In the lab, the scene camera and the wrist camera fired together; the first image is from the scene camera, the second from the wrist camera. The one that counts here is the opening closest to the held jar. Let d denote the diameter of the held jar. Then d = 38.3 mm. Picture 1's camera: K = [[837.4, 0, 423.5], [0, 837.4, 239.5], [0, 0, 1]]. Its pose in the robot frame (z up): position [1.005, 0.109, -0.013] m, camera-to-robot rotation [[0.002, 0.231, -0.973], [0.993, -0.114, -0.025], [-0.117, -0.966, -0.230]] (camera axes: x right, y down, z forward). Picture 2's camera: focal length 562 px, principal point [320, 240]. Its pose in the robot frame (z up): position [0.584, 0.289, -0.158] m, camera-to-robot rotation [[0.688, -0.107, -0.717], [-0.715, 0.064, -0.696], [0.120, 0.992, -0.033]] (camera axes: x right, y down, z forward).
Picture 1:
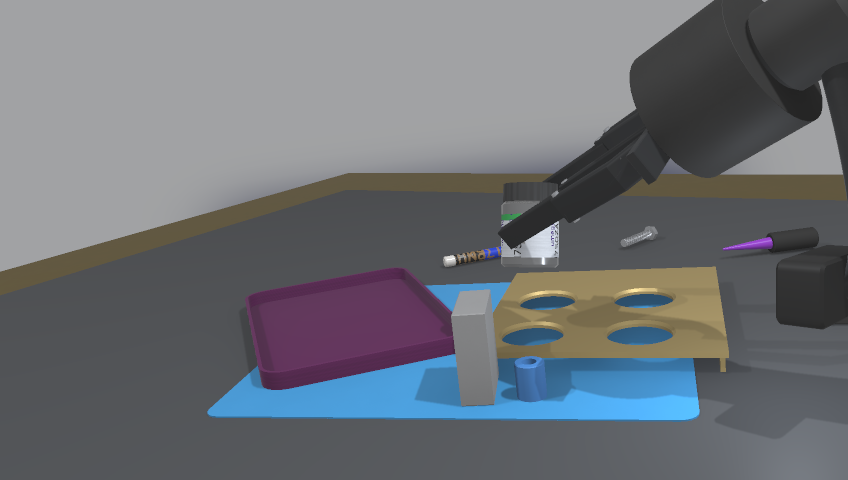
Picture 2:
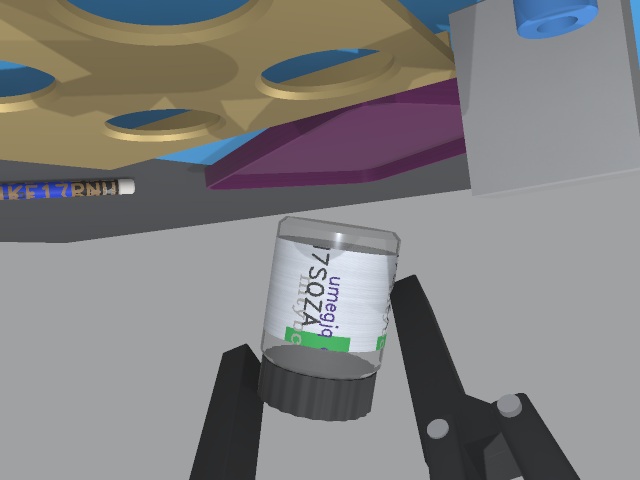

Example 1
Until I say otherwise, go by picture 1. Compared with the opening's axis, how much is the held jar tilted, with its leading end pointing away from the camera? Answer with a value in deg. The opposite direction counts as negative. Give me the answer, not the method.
-15
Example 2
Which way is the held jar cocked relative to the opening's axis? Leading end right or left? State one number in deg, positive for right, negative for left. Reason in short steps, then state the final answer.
Leading end at [529, 267]
50 mm back along its center line: [530, 192]
If it were straight, that would be at [522, 193]
The difference has a component of 7.8 px right
At about 1.52 px/mm, that's 7.8 / 1.52 = 5.1 mm
Its tail end leans asin(5.1 / 50) = 6° that way, so its leading end points left
Answer: -6
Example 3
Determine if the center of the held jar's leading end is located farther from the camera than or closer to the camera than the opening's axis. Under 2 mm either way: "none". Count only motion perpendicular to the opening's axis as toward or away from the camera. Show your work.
Picture 1: leading end at [529, 267], opening at [532, 333]
Picture 2: leading end at [340, 224], opening at [328, 77]
Let g be the gap along the axis, d the offset away from picture 1's camera, and s the offset to the right in picture 1
s ≈ 2.3 mm
In picture 1 it looks 43.8 mm out along the axis: 0.94 g + 0.35 d = 43.8
In picture 2 it looks -1.7 mm across the axis (right is positive): -0.79 d - 0.61 s = -1.7
Solving: g = 46.5 mm, d = 0.4 mm
Answer: none
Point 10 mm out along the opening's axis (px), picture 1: [530, 319]
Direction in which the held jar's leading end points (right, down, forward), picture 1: [-0.01, 1.00, -0.02]
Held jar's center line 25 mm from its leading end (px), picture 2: [328, 303]
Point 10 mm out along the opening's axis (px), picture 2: [332, 108]
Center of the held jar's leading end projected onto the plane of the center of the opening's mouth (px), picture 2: [322, 76]
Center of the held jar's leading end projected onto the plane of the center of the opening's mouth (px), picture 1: [535, 332]
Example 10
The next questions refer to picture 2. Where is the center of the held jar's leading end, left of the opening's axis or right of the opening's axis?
Left
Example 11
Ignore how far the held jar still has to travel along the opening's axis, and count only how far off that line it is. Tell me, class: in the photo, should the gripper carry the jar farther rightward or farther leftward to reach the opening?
It should carry it farther rightward.
